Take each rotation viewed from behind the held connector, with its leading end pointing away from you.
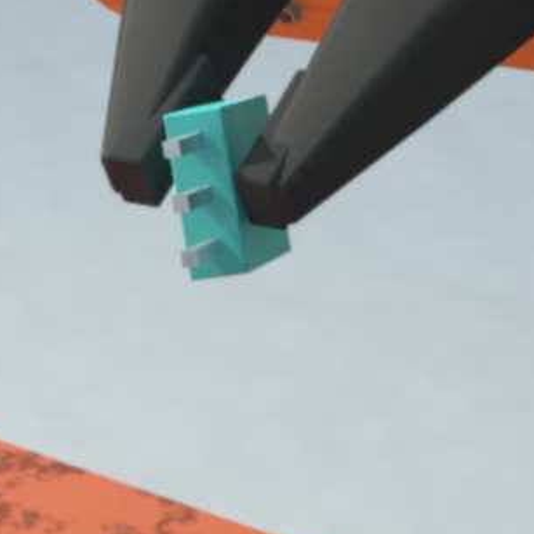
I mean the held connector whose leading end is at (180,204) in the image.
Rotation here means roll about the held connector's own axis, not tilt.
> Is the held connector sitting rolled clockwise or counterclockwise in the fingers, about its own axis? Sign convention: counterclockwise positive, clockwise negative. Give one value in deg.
-15
